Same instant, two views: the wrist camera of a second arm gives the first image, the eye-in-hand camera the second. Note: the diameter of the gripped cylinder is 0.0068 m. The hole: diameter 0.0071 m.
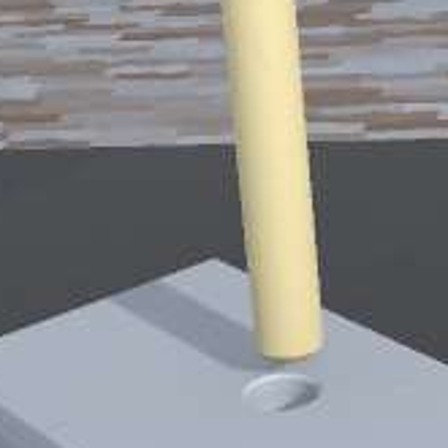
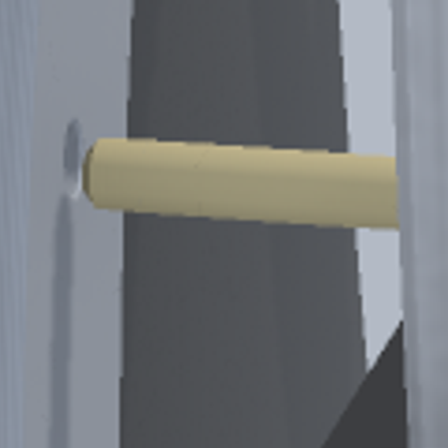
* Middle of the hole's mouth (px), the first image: [281, 391]
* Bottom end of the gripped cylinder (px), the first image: [290, 355]
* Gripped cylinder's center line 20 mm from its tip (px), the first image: [272, 161]
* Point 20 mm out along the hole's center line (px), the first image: [265, 202]
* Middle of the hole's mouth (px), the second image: [74, 159]
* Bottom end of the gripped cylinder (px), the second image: [89, 172]
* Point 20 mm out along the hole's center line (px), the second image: [276, 157]
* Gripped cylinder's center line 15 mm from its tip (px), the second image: [240, 182]
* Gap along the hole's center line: 2.3 mm
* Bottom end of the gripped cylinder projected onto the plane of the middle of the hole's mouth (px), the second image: [66, 172]
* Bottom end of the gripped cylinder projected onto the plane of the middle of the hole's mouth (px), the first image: [292, 375]

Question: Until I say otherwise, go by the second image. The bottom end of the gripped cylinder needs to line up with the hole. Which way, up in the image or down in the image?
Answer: Up

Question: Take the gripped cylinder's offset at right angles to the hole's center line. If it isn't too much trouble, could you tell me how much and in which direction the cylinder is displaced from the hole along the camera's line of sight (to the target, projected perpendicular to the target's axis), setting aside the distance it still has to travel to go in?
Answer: 3.1 mm toward the camera

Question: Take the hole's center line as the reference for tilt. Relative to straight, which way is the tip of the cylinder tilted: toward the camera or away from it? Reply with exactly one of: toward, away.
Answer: away

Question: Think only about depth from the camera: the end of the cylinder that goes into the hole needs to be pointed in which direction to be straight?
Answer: Toward the camera

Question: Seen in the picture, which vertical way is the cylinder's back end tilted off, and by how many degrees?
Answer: Down, 4°

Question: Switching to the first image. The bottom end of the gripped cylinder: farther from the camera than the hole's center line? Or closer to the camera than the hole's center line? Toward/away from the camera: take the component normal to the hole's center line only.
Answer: Farther

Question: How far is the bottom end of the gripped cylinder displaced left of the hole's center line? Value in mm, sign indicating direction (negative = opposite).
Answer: -1.2

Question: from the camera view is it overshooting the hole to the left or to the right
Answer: to the right

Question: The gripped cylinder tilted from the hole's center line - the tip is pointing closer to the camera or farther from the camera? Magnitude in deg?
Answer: 6° closer

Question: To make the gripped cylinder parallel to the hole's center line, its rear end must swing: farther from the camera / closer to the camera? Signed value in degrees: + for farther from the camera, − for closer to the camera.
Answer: -6
